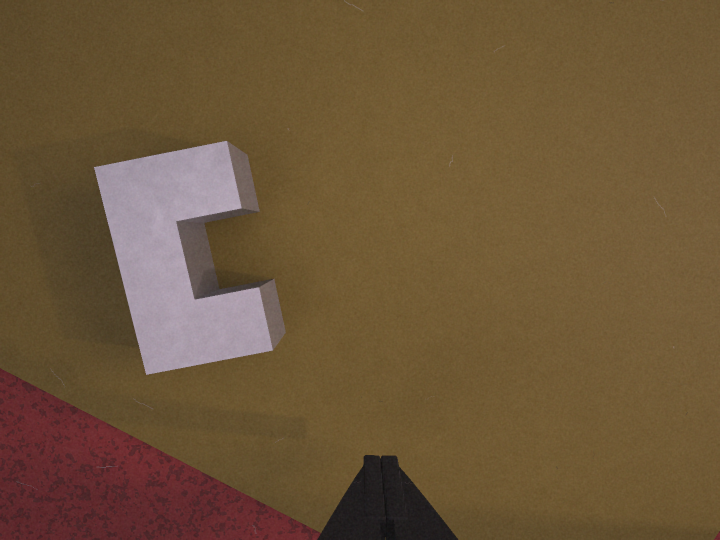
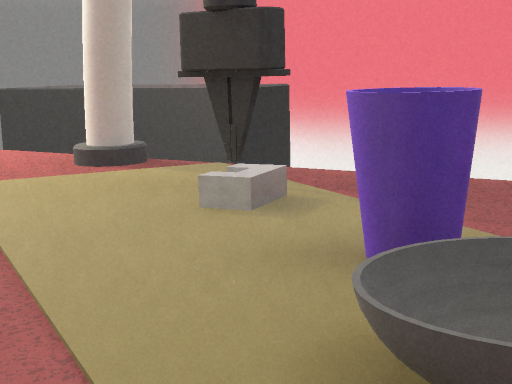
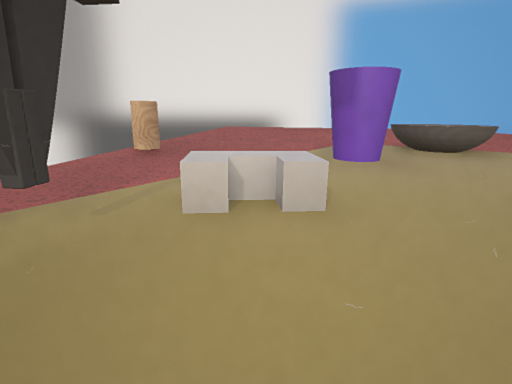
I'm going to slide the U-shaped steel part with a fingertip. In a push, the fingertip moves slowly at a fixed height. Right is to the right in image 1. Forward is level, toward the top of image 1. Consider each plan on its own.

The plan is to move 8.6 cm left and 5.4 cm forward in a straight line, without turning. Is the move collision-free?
No.

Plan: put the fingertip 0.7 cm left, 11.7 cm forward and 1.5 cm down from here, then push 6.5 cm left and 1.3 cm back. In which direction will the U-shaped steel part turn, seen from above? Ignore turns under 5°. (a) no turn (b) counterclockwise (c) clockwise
b

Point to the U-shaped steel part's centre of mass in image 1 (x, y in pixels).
[192, 259]

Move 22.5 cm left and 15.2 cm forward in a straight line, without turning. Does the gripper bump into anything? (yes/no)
yes

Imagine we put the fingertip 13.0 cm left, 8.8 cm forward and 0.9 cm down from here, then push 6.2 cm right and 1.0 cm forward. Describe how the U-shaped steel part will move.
It slides, and turns clockwise by about 40° (seen from above).

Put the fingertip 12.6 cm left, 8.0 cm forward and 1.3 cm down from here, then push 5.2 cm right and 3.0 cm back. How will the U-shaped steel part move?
It slides, and turns counterclockwise by about 25° (seen from above).

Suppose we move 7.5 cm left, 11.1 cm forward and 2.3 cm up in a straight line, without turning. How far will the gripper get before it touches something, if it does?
All the way

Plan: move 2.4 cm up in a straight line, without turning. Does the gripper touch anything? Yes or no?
No

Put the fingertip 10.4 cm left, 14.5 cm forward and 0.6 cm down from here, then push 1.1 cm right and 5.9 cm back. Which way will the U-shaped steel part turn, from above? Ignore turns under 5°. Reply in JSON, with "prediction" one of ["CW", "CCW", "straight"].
{"prediction": "CCW"}

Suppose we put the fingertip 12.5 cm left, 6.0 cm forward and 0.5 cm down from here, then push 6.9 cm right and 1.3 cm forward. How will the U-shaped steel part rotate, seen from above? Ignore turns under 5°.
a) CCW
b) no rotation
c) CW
a

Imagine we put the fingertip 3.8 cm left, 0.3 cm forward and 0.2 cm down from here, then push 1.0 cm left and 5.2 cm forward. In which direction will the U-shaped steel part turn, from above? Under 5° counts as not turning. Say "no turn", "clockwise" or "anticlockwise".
anticlockwise

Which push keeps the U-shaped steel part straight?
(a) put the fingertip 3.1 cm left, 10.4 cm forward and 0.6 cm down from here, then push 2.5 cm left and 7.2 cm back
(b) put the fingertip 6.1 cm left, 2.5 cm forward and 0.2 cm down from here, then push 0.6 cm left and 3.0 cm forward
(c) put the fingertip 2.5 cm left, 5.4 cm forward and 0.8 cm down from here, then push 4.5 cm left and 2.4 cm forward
(b)
